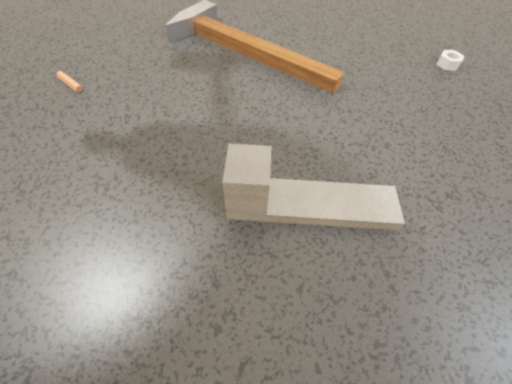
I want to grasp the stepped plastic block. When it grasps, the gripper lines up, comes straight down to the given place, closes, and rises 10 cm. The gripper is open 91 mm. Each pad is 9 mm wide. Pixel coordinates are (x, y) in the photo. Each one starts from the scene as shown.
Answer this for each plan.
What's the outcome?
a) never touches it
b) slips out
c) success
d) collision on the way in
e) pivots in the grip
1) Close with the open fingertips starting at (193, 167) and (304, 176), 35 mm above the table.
c
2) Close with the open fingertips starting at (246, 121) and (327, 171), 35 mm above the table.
a
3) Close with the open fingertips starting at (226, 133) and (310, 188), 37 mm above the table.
b
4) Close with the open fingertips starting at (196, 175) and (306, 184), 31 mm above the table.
c
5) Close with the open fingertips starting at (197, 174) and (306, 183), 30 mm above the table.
c
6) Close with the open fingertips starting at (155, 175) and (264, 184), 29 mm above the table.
d
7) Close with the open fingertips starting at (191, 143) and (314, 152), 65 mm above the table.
a
